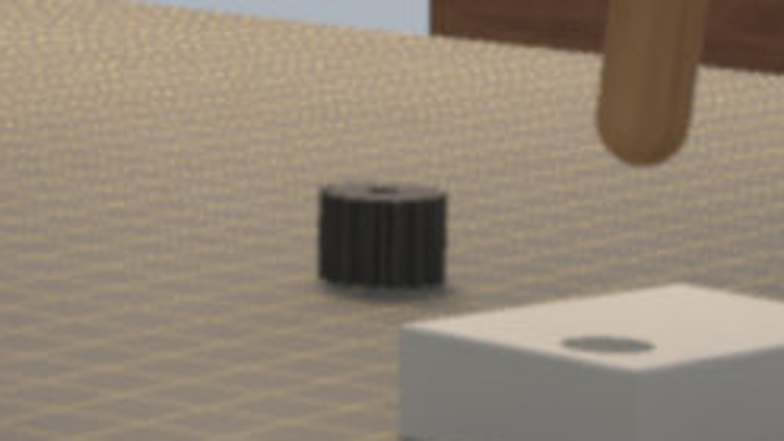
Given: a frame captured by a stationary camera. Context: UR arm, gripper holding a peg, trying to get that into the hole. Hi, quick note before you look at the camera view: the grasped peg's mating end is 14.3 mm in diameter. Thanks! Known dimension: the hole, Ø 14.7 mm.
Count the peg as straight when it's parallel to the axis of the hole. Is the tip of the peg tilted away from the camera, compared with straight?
Yes

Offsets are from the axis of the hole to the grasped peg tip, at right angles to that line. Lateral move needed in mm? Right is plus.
-3.6 mm

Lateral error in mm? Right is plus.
3.6 mm

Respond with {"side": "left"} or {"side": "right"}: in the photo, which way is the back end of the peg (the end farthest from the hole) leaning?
{"side": "right"}
